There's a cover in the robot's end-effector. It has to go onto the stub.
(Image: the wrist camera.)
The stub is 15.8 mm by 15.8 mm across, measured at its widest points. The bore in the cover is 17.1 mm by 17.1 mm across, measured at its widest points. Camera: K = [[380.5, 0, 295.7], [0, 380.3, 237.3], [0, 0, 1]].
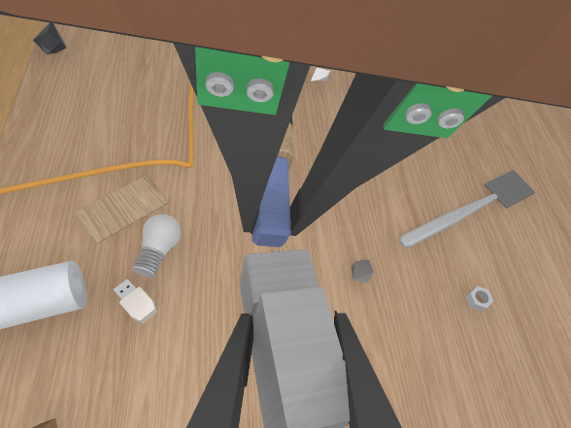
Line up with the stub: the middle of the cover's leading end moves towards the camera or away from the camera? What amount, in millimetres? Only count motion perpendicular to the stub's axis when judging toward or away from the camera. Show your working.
Leading end at (272, 267), stub at (271, 240)
Gap along the axis ≈ 15.0 mm
Pushed straight on, it lands at (272, 236)
Its miss has a component of 4.2 px towards the camera
Scale that way ≈ 1.03 px/mm
Offset = 4.2 / 1.03 = 4.1 mm
Final answer: 4.1 mm away

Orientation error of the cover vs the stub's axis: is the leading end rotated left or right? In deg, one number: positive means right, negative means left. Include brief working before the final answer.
Leading end at (272, 267)
50 mm back along its center line: (299, 389)
If it were straight, that would be at (274, 395)
The difference has a component of 24.7 px right
At about 2.79 px/mm, that's 24.7 / 2.79 = 8.9 mm
Its back end leans asin(8.9 / 50) = 10° that way, so its leading end points left
Final answer: -10

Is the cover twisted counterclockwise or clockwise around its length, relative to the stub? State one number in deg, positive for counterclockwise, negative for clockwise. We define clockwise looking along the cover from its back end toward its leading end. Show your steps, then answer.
Across its leading end, its midline runs from (241, 270) to (302, 265)
Matched to the stub, that would run from (241, 270) to (301, 265)
So it's rolled about 2° counterclockwise
Final answer: 2

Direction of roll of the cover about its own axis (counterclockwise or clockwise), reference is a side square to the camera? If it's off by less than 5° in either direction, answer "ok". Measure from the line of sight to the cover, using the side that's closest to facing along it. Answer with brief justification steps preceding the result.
Across its leading end, its midline runs from (241, 270) to (302, 265)
Square to the camera, that would run from (242, 274) to (302, 261)
So it's rolled about 15° clockwise
Final answer: clockwise

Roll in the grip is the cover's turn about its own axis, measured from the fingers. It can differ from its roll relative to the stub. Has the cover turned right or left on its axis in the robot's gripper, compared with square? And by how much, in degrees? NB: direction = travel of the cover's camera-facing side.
12° right

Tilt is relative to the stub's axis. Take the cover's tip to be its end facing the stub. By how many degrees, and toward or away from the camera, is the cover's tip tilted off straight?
6 degrees, away from the camera.

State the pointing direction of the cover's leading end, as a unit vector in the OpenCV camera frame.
[-0.22, -0.82, 0.53]

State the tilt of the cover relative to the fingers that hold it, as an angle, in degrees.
35
